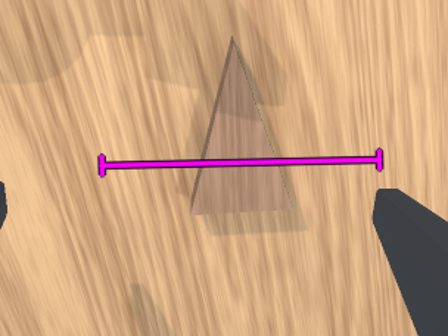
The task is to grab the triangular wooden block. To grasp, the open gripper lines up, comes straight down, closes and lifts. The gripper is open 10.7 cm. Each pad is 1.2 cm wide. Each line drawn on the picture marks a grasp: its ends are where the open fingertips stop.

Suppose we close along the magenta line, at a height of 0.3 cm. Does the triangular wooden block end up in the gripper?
Yes.
